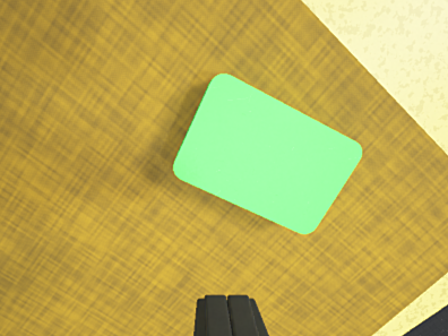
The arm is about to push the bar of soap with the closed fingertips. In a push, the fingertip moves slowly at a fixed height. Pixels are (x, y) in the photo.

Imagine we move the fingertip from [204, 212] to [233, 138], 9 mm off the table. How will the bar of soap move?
It slides, and turns clockwise by about 35° (seen from above).

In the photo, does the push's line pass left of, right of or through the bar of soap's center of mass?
Left of it

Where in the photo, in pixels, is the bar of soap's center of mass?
[262, 156]
